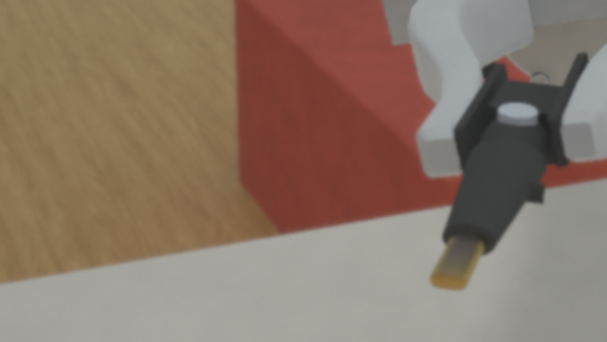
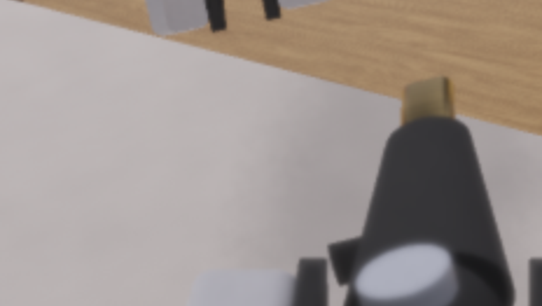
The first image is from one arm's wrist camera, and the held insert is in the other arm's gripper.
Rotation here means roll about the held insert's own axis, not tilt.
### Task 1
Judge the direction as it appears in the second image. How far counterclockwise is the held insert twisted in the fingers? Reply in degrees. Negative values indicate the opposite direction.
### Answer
15
